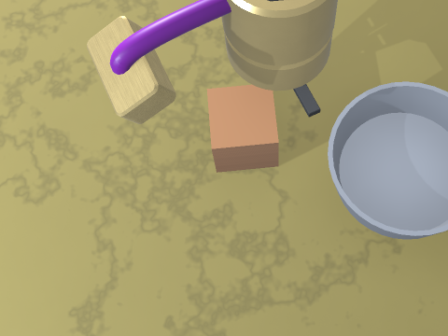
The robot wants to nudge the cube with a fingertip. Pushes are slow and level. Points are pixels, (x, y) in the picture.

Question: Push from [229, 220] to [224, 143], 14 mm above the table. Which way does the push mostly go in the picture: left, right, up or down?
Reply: up

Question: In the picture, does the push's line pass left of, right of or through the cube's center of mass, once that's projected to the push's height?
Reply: Left of it

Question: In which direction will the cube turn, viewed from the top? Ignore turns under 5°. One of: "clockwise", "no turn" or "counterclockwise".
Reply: clockwise
